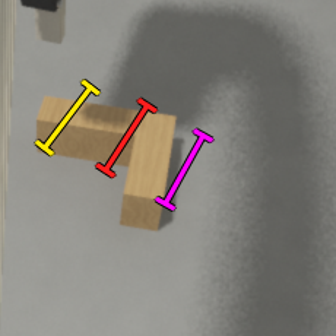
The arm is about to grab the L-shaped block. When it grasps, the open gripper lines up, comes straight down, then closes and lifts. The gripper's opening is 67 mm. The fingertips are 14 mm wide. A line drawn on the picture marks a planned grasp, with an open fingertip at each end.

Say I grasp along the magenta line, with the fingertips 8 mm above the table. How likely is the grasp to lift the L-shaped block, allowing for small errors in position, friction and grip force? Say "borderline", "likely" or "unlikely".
unlikely
